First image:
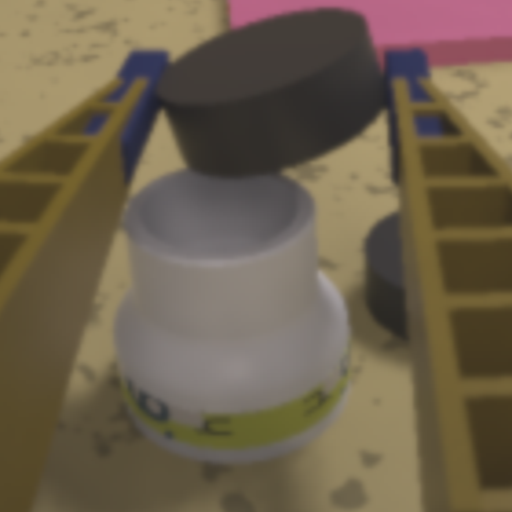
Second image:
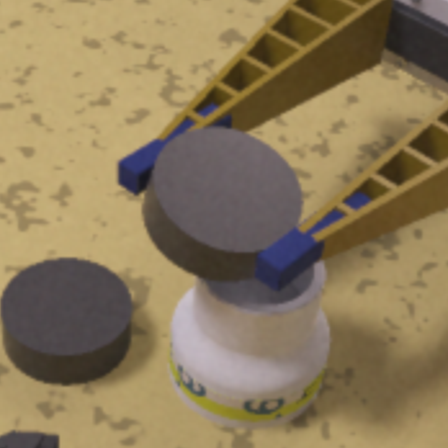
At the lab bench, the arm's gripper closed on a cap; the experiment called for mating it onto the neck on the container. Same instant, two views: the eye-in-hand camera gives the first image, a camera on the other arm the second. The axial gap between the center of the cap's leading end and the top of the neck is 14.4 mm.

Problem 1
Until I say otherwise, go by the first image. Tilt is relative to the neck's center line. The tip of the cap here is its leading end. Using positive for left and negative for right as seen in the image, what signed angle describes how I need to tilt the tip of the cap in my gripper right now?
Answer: 15°

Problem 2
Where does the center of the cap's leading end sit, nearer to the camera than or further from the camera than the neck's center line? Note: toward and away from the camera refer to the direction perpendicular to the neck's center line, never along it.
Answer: further

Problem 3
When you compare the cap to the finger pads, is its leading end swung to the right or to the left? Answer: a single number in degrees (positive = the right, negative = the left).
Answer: 15

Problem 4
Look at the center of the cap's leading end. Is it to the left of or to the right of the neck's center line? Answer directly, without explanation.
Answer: right

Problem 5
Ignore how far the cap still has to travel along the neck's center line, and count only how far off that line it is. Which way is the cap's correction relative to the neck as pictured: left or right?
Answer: Left

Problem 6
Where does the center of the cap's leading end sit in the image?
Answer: [283, 122]

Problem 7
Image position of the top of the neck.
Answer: [219, 207]

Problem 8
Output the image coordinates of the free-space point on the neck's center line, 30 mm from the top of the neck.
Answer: [207, 62]

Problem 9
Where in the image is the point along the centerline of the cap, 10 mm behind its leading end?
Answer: [268, 75]

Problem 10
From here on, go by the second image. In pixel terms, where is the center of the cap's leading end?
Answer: [215, 219]

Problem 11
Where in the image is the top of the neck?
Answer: [261, 266]

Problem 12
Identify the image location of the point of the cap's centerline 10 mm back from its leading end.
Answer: [224, 197]

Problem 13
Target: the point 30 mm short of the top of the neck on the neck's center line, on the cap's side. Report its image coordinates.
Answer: [273, 185]

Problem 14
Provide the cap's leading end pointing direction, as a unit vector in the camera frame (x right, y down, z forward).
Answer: [-0.21, 0.53, 0.82]

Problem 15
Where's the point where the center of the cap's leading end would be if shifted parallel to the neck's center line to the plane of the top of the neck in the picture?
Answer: [211, 256]

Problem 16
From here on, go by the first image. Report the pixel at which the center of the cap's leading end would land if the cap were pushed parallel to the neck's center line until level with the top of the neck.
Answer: [286, 188]
